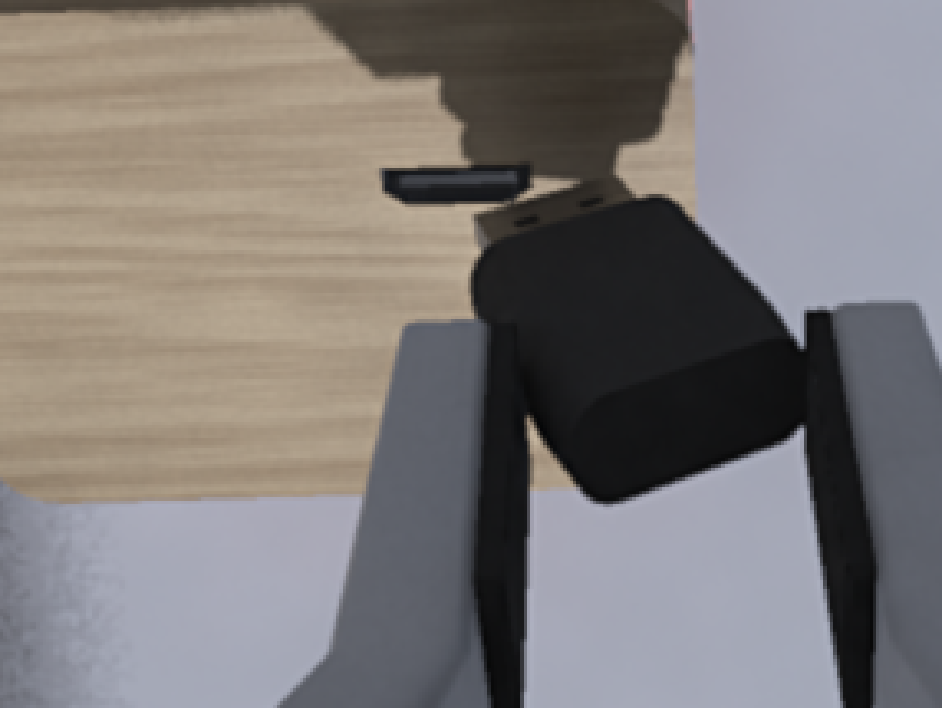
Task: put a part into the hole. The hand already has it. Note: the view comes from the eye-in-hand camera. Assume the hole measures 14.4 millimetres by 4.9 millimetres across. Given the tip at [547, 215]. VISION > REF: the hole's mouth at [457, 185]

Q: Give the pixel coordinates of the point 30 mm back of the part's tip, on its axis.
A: [674, 390]

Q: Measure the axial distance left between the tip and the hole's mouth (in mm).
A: 4 mm

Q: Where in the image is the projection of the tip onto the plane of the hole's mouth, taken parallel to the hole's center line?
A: [548, 179]

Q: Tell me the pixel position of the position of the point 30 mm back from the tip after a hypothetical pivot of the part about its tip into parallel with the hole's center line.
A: [539, 539]

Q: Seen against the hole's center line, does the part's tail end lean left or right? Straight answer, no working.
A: right

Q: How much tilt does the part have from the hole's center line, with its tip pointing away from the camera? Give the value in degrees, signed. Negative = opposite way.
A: +24

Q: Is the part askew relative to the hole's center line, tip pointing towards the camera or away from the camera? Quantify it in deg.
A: away, 24 deg

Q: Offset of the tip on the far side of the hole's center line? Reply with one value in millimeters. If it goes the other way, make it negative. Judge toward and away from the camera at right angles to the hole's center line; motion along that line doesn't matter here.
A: -1

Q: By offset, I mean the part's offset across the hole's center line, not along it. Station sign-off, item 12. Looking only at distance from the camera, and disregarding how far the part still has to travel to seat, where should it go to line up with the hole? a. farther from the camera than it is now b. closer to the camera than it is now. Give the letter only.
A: a
